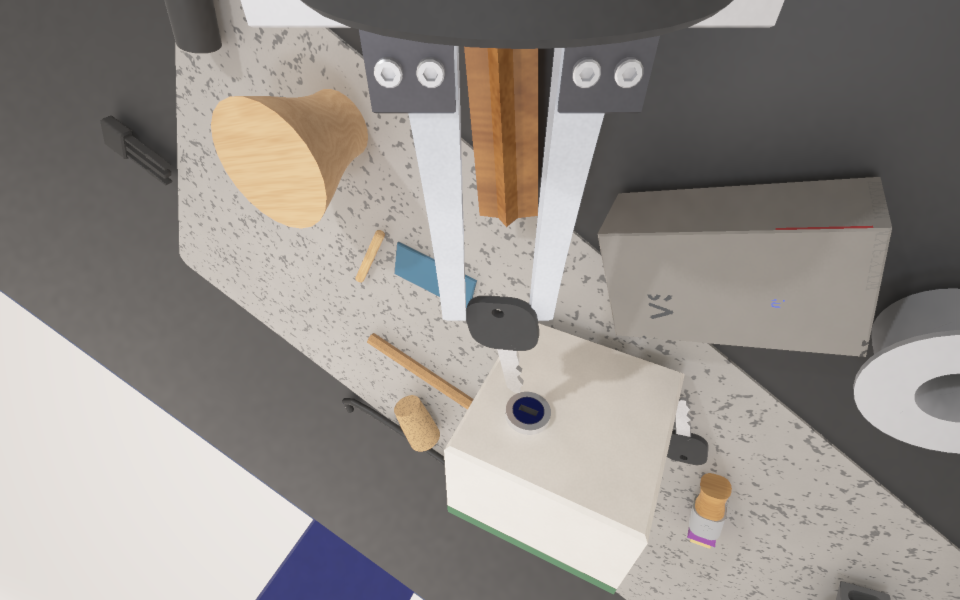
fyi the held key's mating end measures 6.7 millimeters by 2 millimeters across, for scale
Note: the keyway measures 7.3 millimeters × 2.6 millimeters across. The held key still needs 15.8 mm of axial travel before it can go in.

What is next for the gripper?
Swing the held key's rear end 11.0 degrees right and 3.8 degrees away from the camera, pivoting on its tip. Turn it 10.4 degrees clockwise, as seen from its rear end. Shift the held key 5.0 mm right and 3.0 mm away from the camera. Then push it straight in.

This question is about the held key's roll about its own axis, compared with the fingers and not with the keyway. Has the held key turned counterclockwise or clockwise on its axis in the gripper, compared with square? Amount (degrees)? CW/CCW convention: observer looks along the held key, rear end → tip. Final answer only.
15.1 degrees clockwise

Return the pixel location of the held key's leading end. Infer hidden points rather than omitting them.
(517,390)

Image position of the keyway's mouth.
(528,410)

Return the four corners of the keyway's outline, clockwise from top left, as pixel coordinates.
(521,404), (538,411), (535,416), (518,409)

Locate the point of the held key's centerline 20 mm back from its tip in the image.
(510,357)

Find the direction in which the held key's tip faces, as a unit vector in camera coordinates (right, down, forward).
[0.18, 0.69, 0.70]

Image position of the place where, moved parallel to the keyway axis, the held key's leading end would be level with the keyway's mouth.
(514,414)

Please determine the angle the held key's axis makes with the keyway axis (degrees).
11.6
